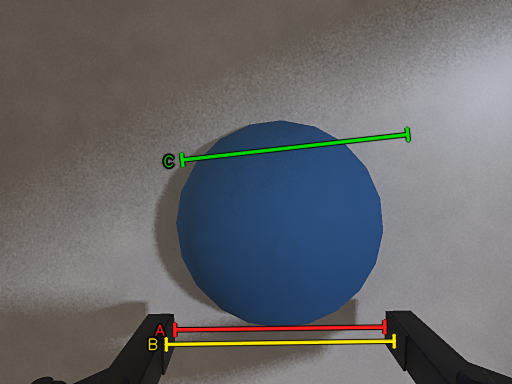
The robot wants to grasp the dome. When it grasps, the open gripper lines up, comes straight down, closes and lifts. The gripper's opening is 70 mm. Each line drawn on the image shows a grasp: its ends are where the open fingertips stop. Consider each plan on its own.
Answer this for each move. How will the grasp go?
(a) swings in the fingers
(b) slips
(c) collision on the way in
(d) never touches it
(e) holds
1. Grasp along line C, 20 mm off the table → b
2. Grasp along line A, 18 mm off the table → b
